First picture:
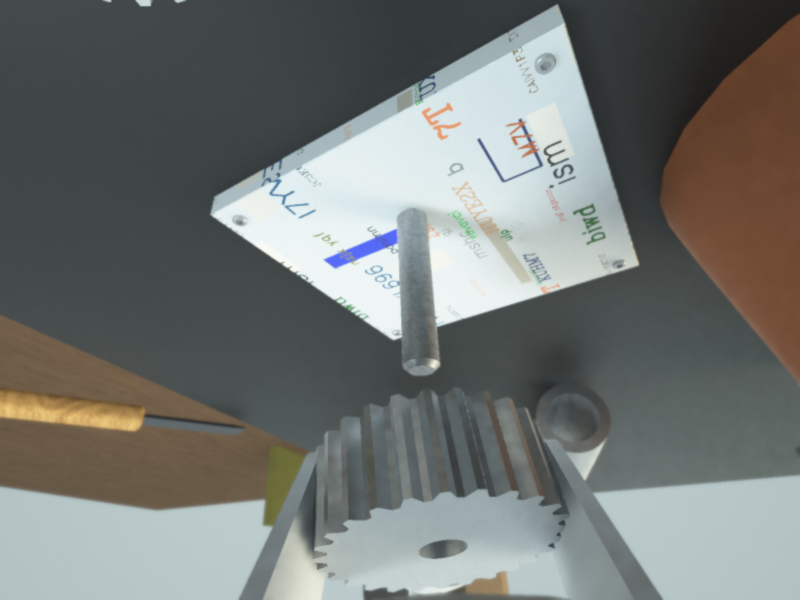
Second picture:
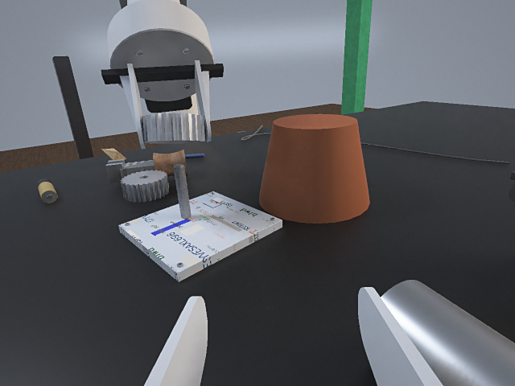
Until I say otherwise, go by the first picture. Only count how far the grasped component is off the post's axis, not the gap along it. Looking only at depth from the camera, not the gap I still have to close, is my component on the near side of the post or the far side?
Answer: It's on the far side.

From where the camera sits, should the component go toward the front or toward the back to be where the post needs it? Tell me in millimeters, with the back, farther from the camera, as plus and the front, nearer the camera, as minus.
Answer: -1 mm

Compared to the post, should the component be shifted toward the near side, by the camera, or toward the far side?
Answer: Toward the near side, 1 mm.

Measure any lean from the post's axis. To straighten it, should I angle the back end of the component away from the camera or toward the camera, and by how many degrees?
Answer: Away from the camera, 15 degrees

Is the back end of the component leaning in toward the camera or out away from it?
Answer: toward

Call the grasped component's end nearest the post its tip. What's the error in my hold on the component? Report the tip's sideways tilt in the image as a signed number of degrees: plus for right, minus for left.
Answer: -5°

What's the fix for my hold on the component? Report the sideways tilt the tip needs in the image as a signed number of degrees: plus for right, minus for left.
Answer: 5°

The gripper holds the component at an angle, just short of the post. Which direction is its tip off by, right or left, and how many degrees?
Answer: Left, 5 degrees
